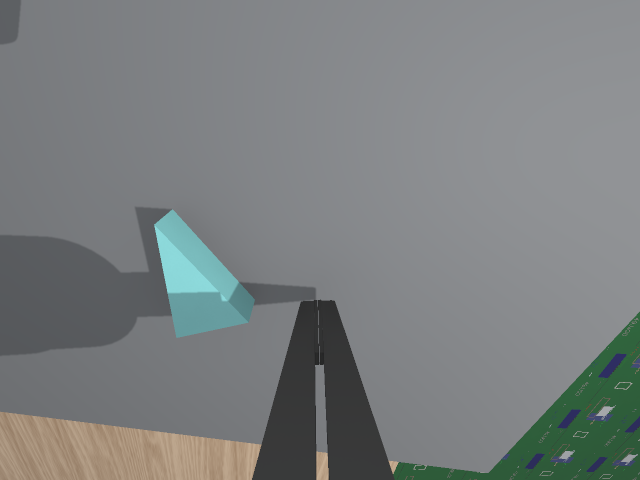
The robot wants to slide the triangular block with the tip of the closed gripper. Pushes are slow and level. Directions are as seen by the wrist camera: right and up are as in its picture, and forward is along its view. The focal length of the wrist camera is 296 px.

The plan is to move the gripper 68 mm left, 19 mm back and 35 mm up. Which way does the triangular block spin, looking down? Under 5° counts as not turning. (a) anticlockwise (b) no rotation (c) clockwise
a

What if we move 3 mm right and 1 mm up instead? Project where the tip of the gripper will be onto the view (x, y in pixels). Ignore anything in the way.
(324, 302)
